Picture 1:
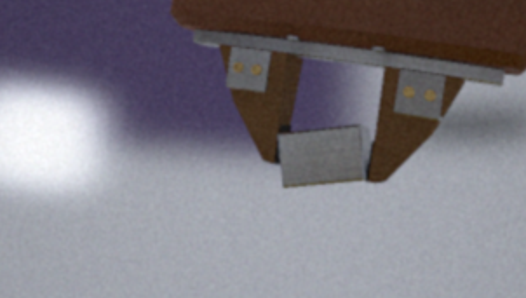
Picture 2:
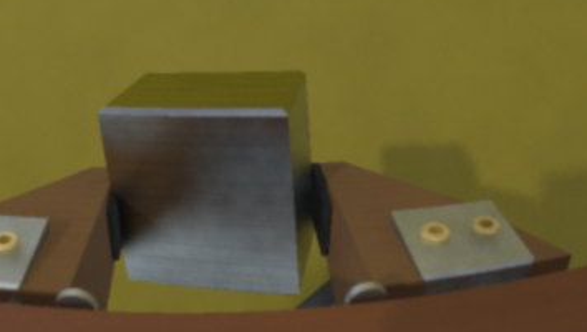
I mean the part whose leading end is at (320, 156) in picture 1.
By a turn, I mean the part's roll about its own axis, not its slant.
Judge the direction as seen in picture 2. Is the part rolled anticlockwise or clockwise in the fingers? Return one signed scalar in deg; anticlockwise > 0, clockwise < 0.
-16
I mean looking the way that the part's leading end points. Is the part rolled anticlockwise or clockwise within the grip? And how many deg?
16 deg clockwise
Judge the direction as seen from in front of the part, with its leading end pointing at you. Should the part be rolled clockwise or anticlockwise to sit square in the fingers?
Clockwise
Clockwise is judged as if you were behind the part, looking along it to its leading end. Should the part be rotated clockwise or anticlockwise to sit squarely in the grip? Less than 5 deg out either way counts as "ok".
Anticlockwise
